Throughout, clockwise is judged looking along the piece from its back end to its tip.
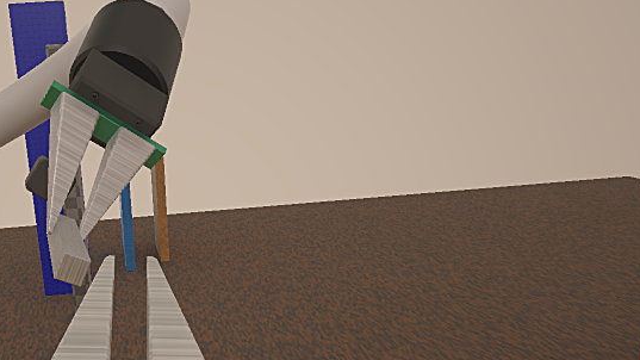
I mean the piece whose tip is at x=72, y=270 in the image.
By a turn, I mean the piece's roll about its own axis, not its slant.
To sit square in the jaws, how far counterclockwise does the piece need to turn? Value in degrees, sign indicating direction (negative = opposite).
+8.8
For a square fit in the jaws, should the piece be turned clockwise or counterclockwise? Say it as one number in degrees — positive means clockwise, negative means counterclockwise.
-8.8
